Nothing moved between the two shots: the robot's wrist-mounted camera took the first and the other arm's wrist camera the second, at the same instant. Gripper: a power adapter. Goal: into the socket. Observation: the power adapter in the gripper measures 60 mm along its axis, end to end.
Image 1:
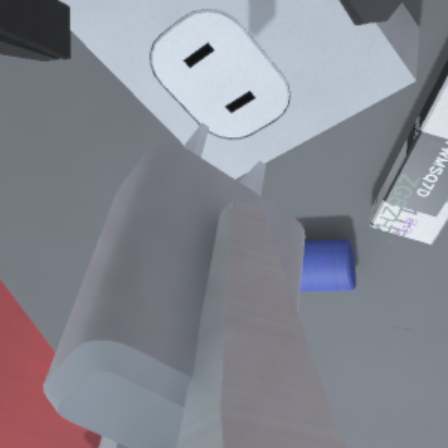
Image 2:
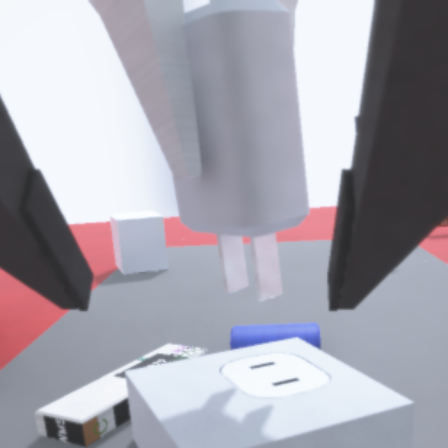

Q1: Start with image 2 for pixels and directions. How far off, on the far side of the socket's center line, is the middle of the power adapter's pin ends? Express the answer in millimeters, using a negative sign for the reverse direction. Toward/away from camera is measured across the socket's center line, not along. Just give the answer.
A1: 4
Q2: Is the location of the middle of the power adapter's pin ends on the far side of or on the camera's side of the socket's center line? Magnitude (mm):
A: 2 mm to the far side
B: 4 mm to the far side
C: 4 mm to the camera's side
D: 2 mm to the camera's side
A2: B
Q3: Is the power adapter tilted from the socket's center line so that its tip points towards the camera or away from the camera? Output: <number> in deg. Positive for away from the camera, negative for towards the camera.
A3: 2
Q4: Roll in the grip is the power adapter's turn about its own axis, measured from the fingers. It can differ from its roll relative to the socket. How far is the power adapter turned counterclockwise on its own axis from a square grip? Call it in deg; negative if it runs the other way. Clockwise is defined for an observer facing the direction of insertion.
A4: -2
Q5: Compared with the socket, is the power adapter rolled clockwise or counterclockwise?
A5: Counterclockwise
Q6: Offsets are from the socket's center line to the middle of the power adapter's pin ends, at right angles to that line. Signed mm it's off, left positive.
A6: 4 mm
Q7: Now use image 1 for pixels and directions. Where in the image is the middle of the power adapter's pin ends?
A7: (225, 153)
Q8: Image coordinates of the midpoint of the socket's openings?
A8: (219, 79)
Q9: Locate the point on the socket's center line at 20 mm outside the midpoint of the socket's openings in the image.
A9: (197, 141)
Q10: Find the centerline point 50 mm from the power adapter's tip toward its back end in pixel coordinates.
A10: (175, 370)
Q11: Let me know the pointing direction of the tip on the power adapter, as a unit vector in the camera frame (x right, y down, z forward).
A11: [0.14, -0.73, 0.67]
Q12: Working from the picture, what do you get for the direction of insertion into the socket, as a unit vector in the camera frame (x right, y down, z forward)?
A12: [0.20, -0.76, 0.62]
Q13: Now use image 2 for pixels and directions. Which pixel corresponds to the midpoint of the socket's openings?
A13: (273, 373)
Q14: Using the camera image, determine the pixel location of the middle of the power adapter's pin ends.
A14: (253, 294)
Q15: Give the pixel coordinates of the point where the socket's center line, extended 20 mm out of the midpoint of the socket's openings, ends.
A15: (270, 292)
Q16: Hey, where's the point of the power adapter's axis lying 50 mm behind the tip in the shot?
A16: (222, 65)
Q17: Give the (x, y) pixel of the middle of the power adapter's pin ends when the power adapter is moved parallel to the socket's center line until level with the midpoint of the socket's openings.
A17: (257, 367)
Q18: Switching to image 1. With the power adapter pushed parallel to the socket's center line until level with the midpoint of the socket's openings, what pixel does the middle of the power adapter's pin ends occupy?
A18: (244, 94)
